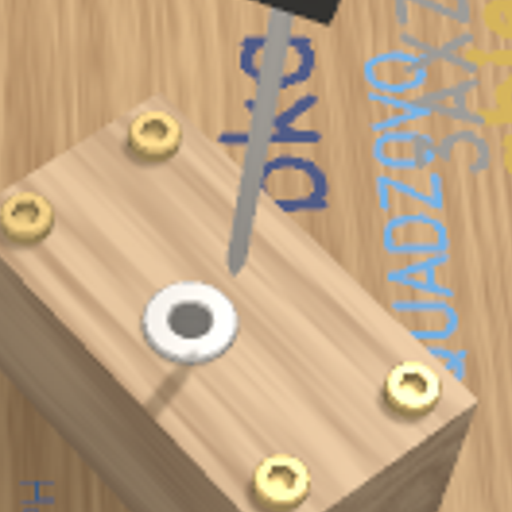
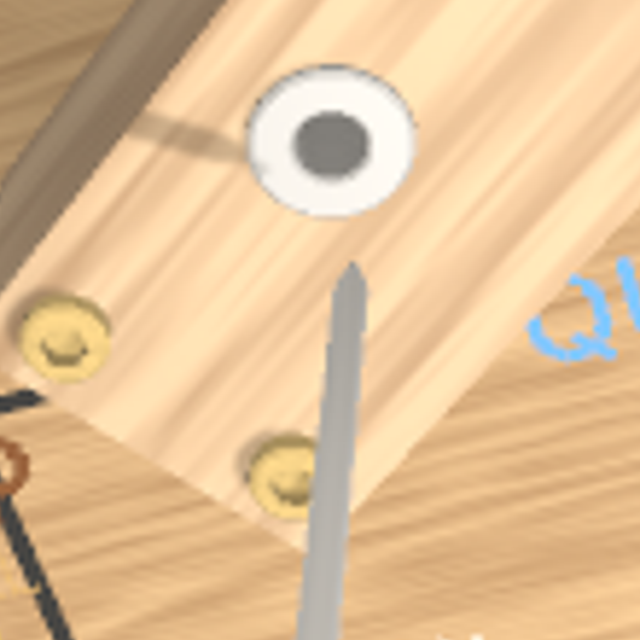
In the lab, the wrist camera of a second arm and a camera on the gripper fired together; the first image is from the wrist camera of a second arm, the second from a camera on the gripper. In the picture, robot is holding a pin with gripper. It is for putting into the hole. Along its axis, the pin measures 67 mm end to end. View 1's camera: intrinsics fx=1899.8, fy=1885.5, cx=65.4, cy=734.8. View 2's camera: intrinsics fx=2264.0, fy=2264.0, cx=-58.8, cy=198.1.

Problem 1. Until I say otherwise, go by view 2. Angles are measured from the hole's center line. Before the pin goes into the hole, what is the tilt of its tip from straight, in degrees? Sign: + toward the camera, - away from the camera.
+2°
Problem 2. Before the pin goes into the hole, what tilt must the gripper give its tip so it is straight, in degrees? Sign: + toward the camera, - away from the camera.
-2°
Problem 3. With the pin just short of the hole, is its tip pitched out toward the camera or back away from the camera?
Out toward the camera
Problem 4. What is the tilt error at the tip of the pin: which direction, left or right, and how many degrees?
Right, 4°
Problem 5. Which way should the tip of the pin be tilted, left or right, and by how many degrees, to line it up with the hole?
Left, 4 degrees
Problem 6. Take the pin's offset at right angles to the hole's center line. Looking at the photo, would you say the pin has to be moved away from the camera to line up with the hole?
No
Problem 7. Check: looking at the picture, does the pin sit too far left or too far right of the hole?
Too far right
